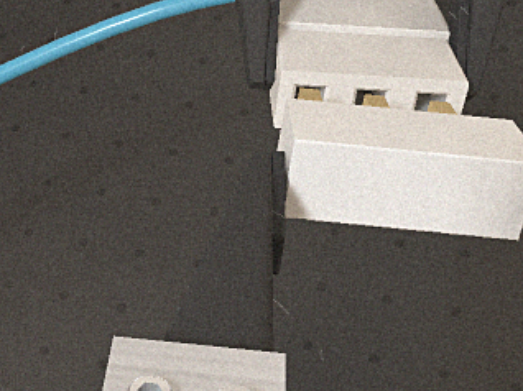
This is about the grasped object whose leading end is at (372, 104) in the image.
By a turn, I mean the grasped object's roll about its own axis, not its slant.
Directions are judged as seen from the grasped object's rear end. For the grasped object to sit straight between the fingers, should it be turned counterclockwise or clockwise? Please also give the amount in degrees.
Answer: 1.9 deg counterclockwise
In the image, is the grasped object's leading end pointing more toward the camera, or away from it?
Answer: away
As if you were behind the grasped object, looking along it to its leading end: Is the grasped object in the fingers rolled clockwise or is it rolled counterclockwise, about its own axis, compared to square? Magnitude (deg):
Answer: 1.9 deg clockwise
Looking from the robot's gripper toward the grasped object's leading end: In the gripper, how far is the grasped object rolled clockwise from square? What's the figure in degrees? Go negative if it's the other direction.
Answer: 1.9
